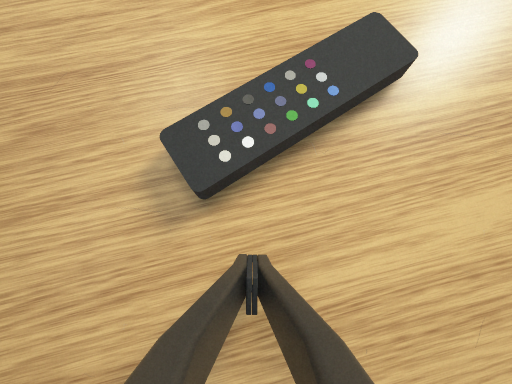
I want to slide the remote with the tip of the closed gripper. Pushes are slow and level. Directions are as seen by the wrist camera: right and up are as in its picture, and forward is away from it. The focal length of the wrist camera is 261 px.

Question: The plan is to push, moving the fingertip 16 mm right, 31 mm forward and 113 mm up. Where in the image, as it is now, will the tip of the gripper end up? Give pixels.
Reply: (276, 90)

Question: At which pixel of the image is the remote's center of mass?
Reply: (293, 100)

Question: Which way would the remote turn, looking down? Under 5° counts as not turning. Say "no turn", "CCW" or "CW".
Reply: CW

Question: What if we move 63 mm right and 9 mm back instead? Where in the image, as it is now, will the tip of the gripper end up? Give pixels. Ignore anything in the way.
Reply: (372, 274)

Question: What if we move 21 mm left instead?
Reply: (214, 269)

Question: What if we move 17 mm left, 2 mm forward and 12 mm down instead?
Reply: (221, 288)
